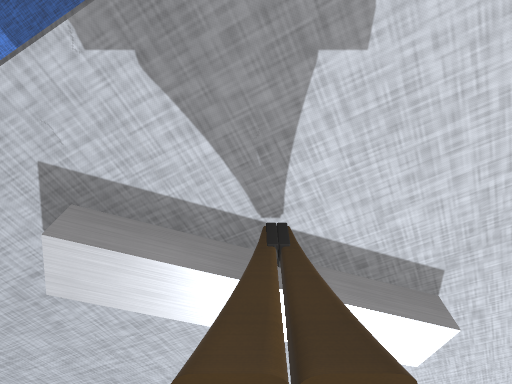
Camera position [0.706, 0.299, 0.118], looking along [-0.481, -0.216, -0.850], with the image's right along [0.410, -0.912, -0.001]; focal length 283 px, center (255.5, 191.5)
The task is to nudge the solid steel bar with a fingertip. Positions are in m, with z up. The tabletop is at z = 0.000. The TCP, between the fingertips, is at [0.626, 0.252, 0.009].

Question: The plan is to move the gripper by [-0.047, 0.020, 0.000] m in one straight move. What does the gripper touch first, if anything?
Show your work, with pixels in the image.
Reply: Path of the gripper's tip: [276, 233] to [206, 280]
Height above the table: 0.009 m to 0.009 m
After 0.016 m, a finger hits the solid steel bar at [235, 279].
Answer: The solid steel bar

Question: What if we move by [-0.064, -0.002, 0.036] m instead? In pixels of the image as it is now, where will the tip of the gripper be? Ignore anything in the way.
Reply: [228, 370]

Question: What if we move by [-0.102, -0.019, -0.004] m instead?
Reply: [235, 341]
